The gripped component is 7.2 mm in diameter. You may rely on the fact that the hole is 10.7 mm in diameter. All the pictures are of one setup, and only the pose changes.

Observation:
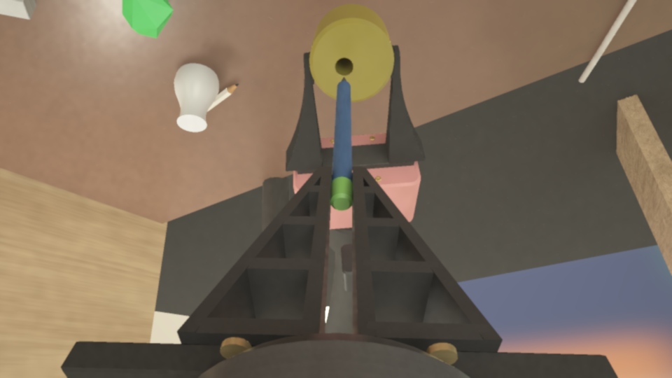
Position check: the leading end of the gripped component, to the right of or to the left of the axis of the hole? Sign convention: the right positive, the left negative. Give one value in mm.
0
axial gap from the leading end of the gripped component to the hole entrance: 18 mm

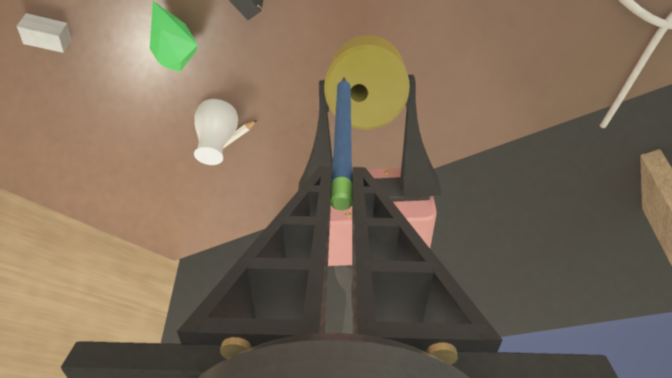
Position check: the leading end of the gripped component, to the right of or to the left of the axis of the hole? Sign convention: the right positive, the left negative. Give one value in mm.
-8
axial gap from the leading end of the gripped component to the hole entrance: 10 mm

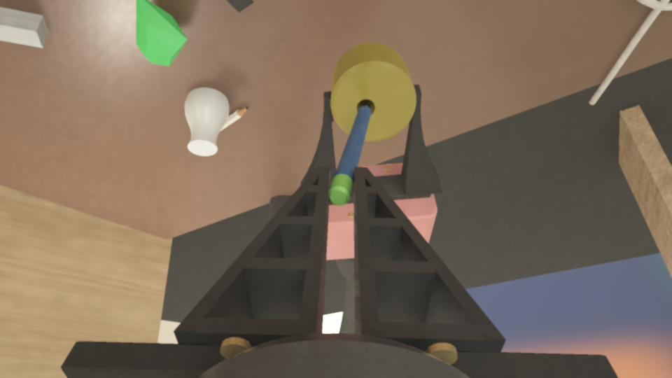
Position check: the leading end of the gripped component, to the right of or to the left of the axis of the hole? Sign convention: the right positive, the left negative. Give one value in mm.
+1
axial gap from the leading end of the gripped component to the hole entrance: 4 mm

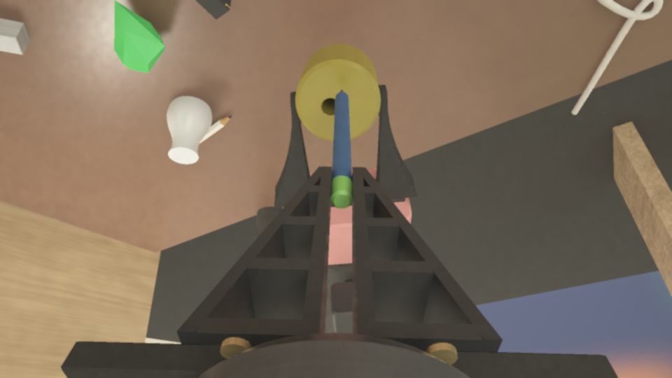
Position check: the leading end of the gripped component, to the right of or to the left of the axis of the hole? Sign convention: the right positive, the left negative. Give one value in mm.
+6
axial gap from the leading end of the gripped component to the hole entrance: 3 mm

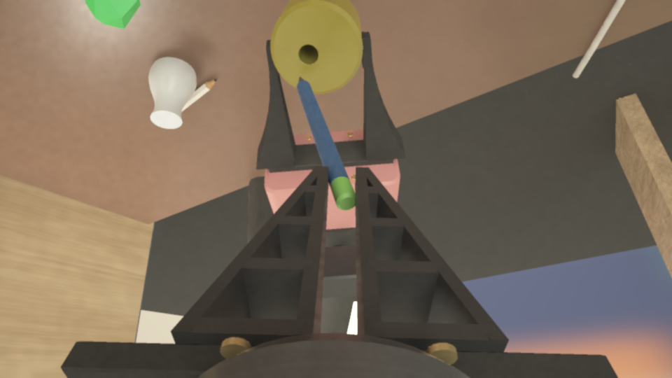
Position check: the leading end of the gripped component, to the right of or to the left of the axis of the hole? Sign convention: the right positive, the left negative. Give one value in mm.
-1
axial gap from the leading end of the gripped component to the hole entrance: 4 mm

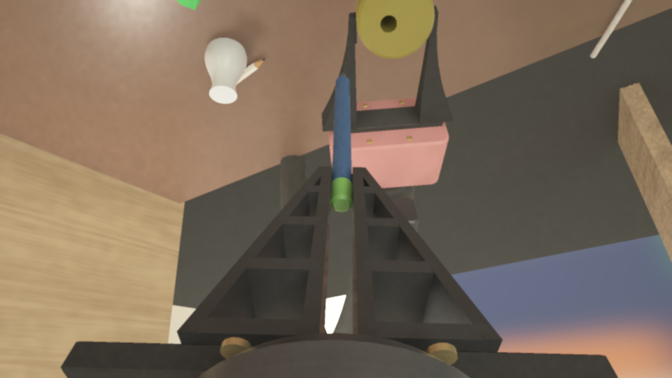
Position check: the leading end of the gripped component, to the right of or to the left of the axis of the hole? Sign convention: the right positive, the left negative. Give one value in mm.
-31
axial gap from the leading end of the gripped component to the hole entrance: 56 mm

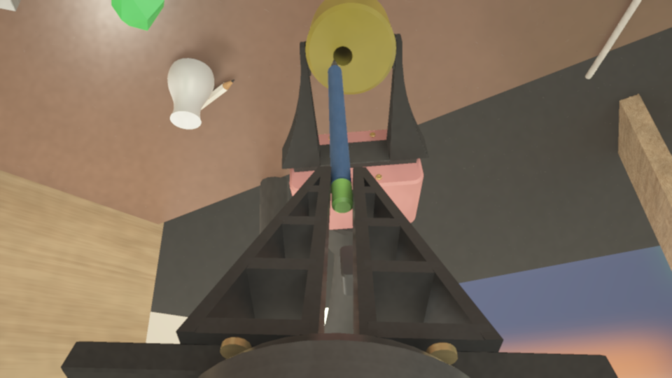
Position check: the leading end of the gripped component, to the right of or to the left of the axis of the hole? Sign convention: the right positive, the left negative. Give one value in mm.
-5
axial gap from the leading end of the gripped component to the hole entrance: 6 mm

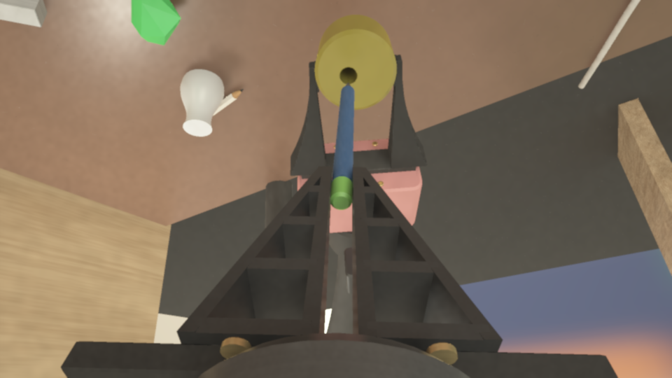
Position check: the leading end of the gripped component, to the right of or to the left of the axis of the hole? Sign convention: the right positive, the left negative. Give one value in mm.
0
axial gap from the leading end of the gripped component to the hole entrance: 22 mm
